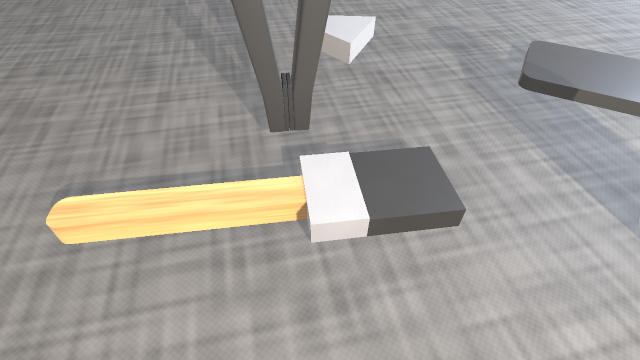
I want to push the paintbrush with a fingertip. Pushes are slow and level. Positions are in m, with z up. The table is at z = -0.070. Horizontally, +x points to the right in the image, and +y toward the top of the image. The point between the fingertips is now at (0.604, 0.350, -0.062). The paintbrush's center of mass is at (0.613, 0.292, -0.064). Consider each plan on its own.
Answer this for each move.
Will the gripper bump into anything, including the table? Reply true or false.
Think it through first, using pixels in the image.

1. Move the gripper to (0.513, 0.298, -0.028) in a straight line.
Path of the gripper's tip: (288, 124) to (64, 127)
Height above the table: 0.008 m to 0.042 m
Nothing is in the way.
Answer: false

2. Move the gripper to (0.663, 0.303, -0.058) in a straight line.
Path of the gripper's tip: (288, 124) to (401, 174)
Height above the table: 0.008 m to 0.012 m
After 0.040 m, a finger hits the paintbrush at (326, 153).
Answer: true

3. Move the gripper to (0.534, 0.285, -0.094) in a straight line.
Path of the gripper's tip: (288, 124) to (153, 244)
Height above the table: 0.008 m to -0.024 m
After 0.025 m, a finger hits the table at (261, 144).
Answer: true
